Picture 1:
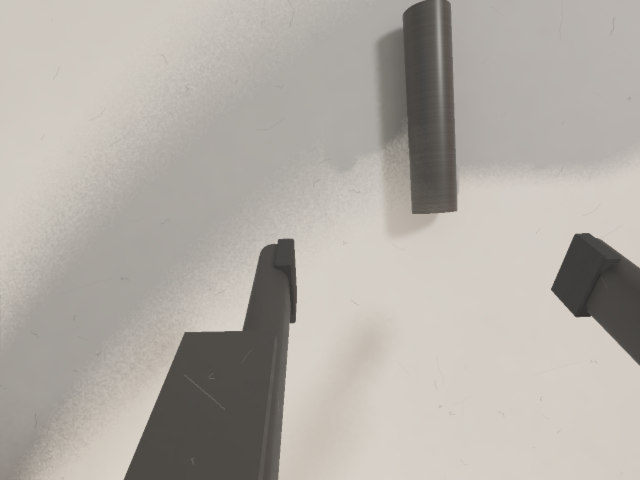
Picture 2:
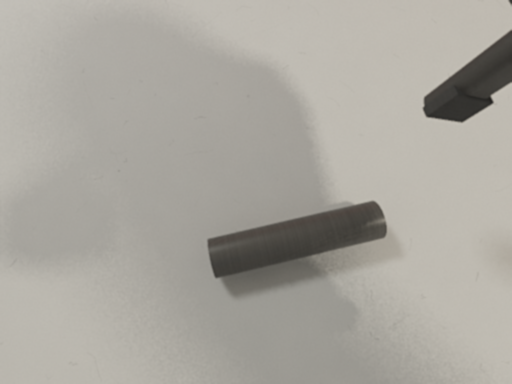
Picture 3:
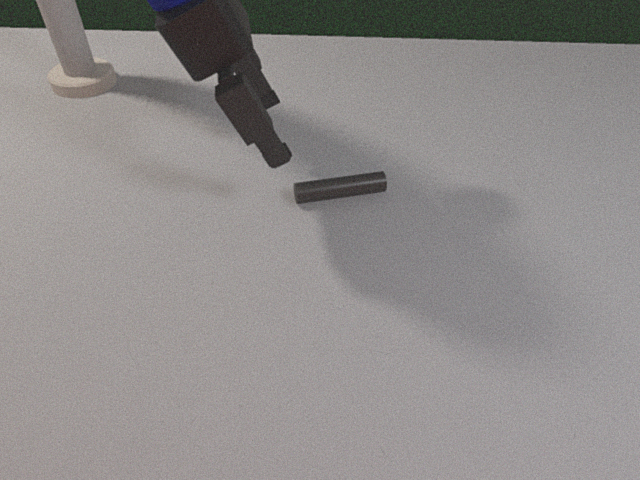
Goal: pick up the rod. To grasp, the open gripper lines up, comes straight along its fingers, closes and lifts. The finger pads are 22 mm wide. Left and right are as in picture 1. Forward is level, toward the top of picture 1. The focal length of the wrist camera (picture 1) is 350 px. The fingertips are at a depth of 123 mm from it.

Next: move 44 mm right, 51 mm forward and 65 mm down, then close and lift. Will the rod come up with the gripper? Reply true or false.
true

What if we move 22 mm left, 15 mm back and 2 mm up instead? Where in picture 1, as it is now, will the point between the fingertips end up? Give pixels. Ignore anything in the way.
(366, 308)

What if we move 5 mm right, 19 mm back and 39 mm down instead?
(411, 290)

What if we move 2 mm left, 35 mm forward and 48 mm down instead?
(395, 175)

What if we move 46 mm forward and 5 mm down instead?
(429, 133)

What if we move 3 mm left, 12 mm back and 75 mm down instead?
(379, 262)

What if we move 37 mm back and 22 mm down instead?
(409, 341)
